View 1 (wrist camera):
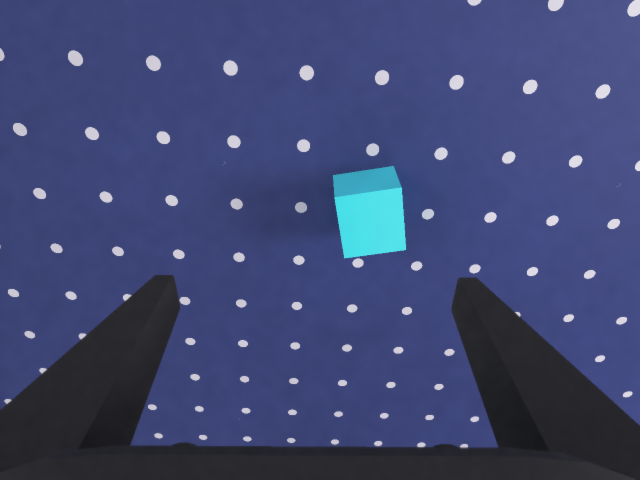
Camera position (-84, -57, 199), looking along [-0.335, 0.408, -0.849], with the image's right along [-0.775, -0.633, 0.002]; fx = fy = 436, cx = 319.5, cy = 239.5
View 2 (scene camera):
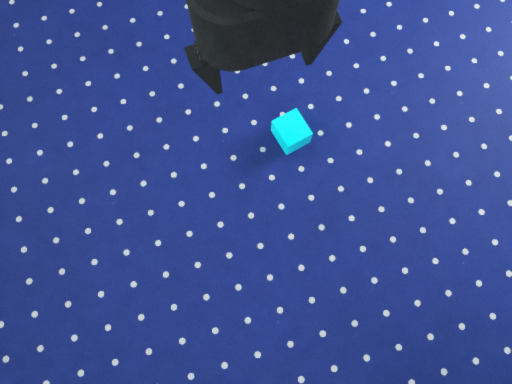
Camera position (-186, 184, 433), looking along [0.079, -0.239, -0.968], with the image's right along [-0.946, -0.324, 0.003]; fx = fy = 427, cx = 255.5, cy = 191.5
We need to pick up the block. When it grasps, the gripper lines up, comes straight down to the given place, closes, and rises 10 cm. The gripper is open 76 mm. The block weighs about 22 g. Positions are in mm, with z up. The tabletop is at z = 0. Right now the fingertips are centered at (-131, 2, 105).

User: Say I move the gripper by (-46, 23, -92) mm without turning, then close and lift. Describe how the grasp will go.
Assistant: It slips out as the fingers close.
